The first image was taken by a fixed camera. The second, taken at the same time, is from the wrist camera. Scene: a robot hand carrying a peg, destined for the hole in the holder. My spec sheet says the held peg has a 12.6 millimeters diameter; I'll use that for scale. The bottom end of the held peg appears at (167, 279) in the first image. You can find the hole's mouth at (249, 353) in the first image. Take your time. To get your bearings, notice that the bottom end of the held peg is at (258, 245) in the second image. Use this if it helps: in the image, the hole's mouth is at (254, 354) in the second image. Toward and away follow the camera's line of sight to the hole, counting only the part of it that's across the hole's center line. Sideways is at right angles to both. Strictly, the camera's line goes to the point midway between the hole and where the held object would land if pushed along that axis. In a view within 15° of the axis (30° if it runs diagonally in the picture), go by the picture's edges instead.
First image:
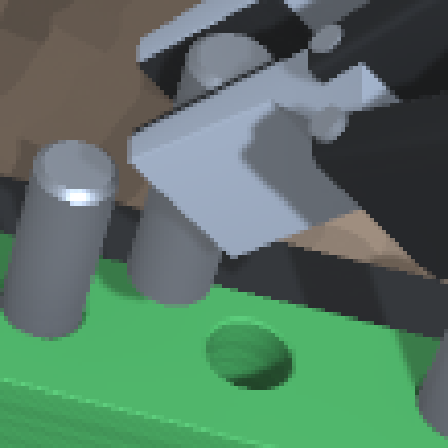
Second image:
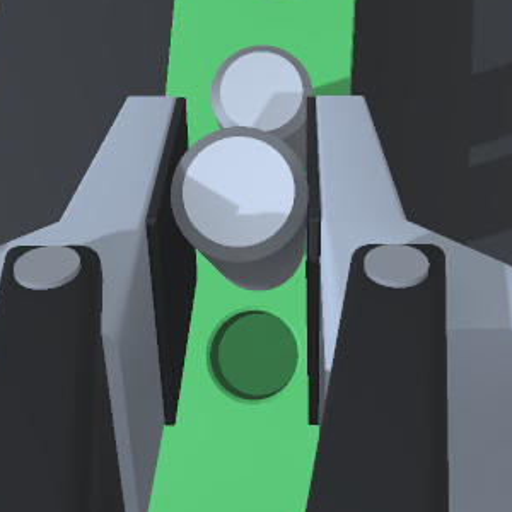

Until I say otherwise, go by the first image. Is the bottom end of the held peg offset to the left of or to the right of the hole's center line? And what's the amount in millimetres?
Left, 14.7 mm
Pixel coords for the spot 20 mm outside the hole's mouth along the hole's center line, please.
(280, 266)
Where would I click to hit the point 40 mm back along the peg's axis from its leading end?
(226, 89)
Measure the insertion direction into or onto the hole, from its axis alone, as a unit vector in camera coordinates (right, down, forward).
[-0.07, 0.74, 0.67]
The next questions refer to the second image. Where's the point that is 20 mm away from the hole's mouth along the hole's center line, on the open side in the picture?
(247, 355)
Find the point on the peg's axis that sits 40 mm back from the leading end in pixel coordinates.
(242, 201)
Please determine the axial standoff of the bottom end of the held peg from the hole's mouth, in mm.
11.5 mm
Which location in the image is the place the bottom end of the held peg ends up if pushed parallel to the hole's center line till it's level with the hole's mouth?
(262, 254)
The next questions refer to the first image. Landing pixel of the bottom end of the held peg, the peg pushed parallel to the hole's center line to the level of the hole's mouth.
(152, 328)
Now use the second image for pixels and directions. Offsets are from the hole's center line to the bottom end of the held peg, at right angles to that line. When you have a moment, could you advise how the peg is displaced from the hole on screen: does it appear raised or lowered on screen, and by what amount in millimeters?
Raised, 14.8 mm
